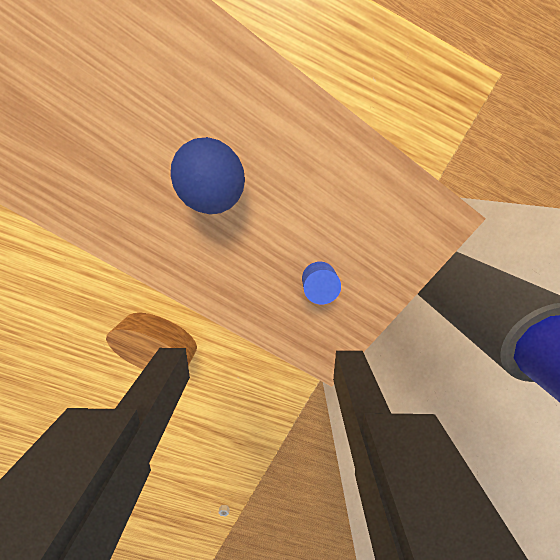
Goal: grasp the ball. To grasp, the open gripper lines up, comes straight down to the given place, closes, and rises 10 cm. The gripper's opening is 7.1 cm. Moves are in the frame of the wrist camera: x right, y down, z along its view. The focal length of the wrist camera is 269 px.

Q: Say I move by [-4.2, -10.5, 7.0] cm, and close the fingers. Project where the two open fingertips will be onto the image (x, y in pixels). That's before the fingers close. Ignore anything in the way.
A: [163, 193] and [258, 194]

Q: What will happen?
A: It's held firmly, and lifts cleanly.

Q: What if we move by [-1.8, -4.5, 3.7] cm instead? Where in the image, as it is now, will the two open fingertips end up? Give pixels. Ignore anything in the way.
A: [179, 272] and [293, 273]

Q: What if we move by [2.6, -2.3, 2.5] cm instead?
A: [247, 309] and [369, 310]

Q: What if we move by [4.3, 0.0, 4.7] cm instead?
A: [277, 339] and [384, 341]

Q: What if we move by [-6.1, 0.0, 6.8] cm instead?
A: [137, 333] and [232, 335]
